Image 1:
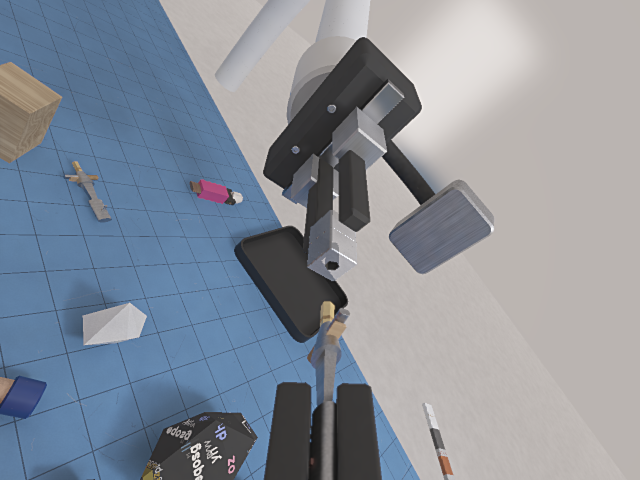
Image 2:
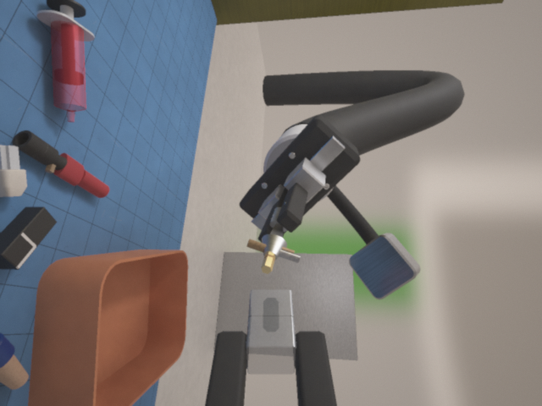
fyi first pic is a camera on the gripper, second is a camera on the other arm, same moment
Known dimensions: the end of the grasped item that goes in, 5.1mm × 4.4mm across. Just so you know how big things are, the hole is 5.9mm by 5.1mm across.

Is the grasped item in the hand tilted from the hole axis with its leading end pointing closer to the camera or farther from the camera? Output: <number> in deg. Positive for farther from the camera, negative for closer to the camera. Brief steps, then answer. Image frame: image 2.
Leading end at [266, 269]
30 mm back along its center line: [275, 237]
If it were straight, that would be at [267, 230]
The difference has a component of 5.9 px farther from the camera
At about 1.51 px/mm, that's 5.9 / 1.51 = 3.9 mm
Its rear end leans asin(3.9 / 30) = 7° that way, so its leading end points closer to the camera
So: -7

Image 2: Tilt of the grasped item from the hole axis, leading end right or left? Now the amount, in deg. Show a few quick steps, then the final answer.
Leading end at [266, 269]
30 mm back along its center line: [275, 237]
If it were straight, that would be at [267, 230]
The difference has a component of 8.9 px right
At about 1.87 px/mm, that's 8.9 / 1.87 = 4.8 mm
Its rear end leans asin(4.8 / 30) = 9° that way, so its leading end points left
So: left, 9 deg

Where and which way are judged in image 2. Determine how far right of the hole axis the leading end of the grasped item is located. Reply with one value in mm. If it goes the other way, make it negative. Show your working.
Leading end at [266, 269], hole at [271, 302]
Gap along the axis ≈ 18.7 mm
Pushed straight in, it lands at [265, 302]
Its miss has a component of 5.3 px left
Scale that way ≈ 2.54 px/mm
Offset = 5.3 / 2.54 = 2.1 mm
So: -2.1

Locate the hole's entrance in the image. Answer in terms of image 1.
[332, 265]

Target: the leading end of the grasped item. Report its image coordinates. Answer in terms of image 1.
[327, 305]

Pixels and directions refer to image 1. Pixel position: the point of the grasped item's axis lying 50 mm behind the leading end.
[323, 438]

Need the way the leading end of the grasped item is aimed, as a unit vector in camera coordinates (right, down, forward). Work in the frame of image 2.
[-0.16, 0.38, -0.91]

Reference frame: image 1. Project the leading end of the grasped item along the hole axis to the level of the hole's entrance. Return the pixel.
[328, 268]
